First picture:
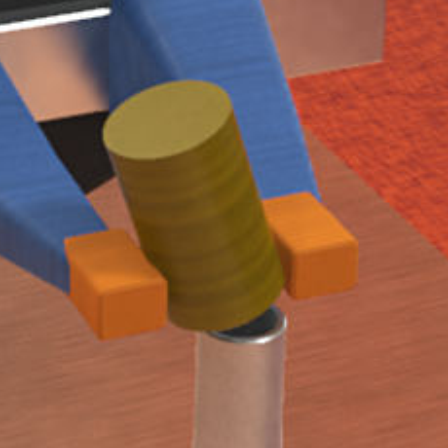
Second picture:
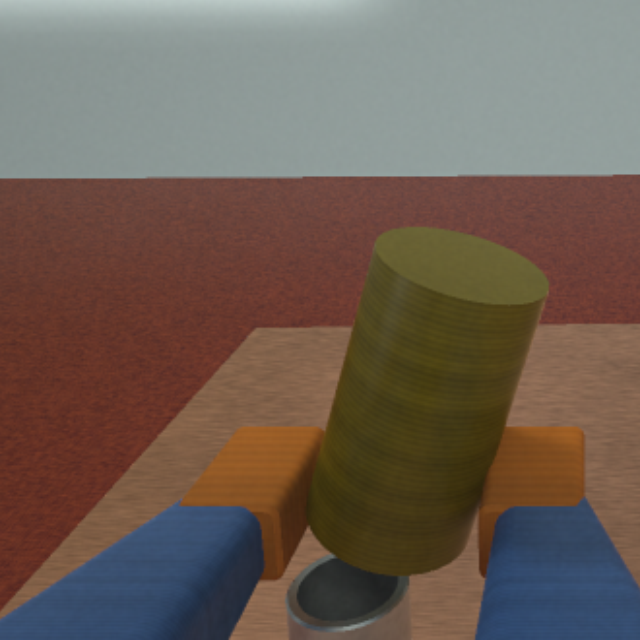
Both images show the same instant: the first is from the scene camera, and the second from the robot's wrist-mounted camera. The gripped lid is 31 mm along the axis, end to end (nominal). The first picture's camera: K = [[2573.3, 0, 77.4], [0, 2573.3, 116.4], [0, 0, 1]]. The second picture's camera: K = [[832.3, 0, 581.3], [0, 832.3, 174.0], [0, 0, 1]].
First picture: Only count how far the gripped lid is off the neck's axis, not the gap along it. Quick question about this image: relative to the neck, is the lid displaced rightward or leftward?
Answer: It's displaced leftward.

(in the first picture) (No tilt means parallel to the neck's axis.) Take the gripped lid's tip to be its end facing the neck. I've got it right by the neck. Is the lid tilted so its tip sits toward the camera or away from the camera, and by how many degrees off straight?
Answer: Tip away from the camera, 7°

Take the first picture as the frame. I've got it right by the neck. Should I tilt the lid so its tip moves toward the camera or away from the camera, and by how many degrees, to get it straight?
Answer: Tip toward the camera, 7°

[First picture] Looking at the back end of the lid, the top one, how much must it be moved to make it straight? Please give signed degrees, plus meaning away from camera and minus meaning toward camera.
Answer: +7°

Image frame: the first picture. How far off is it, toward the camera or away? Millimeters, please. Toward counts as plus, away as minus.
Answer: +4.0 mm

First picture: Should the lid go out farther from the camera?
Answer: Yes

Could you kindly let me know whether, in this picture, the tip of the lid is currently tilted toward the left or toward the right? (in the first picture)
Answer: The tip is tilted toward the right.

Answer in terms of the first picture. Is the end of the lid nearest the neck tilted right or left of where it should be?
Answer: right
